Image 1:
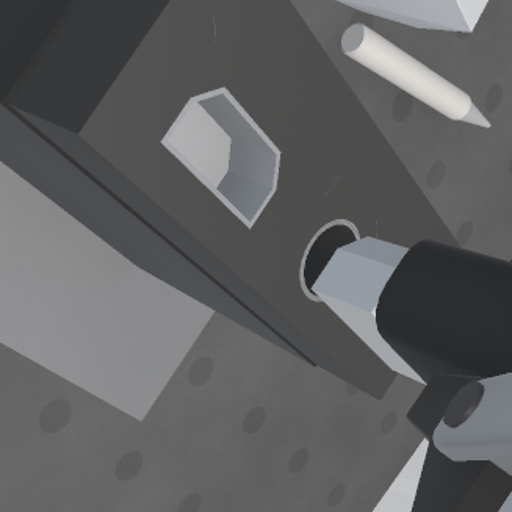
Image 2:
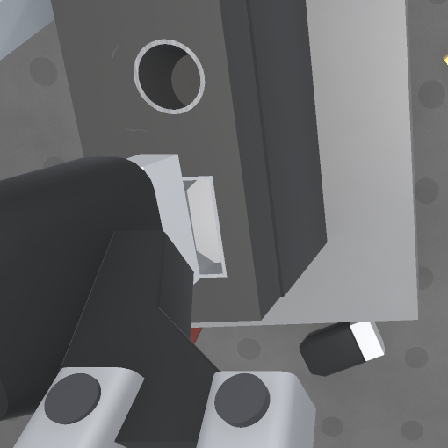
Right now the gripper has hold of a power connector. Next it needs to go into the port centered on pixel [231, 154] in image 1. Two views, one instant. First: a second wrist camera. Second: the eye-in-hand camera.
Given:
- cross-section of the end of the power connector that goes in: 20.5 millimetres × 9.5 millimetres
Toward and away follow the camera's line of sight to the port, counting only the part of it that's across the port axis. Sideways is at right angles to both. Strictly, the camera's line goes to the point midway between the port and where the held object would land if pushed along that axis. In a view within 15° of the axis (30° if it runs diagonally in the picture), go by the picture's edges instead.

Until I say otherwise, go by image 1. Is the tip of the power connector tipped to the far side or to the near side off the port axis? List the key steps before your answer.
Tip at (373,299)
10 mm back along its center line: (436,322)
If it were straight, that would be at (438,329)
The difference has a component of 4.4 px to the near side
At about 4.5 px/mm, that's 4.4 / 4.5 = 1.0 mm
Its rear end leans asin(1.0 / 10) = 6° that way, so its tip points to the far side
Answer: far side
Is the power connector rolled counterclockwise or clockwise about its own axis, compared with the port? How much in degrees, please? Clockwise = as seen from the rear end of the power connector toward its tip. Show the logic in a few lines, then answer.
Across its tip, its midline runs from (352,331) to (394,267)
Matched to the port, that would run from (353,332) to (393,267)
So it's rolled about 2° clockwise
Answer: clockwise, 2°
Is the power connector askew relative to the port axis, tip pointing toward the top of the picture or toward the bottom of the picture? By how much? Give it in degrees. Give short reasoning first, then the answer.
Tip at (373,299)
10 mm back along its center line: (436,322)
If it were straight, that would be at (438,329)
The difference has a component of 5.9 px toward the top of the picture
At about 8.72 px/mm, that's 5.9 / 8.72 = 0.7 mm
Its rear end leans asin(0.7 / 10) = 4° that way, so its tip points toward the bottom of the picture
Answer: down, 4°
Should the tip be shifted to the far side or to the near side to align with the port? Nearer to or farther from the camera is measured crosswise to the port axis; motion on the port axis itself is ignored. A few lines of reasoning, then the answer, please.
Image 1: tip at (373,299), port at (231,154)
Image 2: tip at (161,218), port at (193,228)
Let g be the gap along the axis, d the offset away from image 1's camera, and s the offset downward in image 1
s ≈ 10.0 mm
In image 1 it looks 22.5 mm out along the axis: 0.69 g + 0.72 d - 0.04 s = 22.5
In image 2 it looks -3.6 mm across the axis (down is positive): -0.99 d + 0.1 s = -3.6
Solving: g = 28.3 mm, d = 4.6 mm
Answer: near side
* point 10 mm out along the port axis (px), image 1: (280,173)
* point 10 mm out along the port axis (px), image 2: (171,238)
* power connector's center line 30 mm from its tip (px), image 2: (14,302)
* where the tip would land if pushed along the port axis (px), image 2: (227,194)
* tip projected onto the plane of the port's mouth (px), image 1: (225,230)
